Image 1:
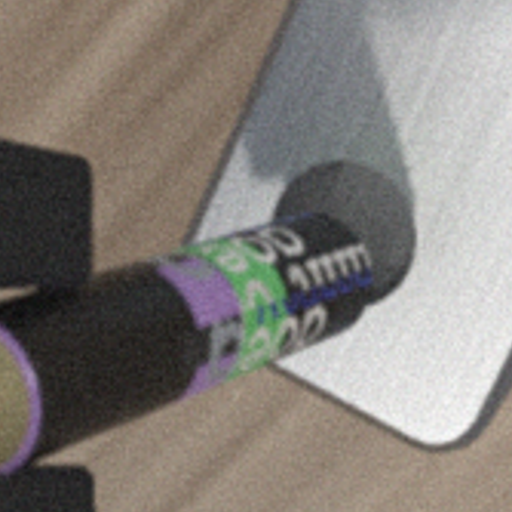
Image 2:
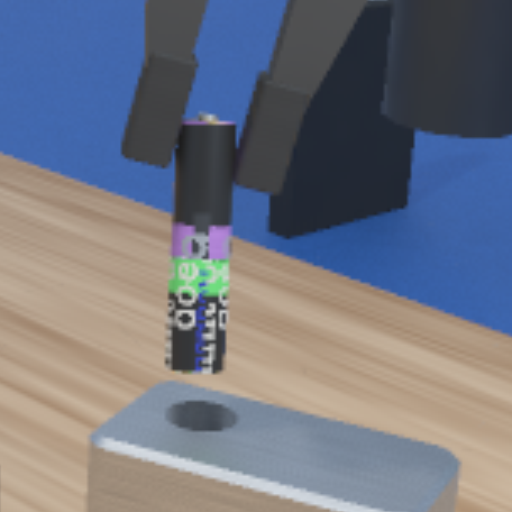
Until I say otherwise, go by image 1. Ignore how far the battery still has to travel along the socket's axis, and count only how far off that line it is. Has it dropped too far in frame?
Yes
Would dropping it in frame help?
No
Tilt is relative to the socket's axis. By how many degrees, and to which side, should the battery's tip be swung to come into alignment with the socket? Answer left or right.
15 degrees, left
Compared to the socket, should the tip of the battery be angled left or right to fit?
Left.
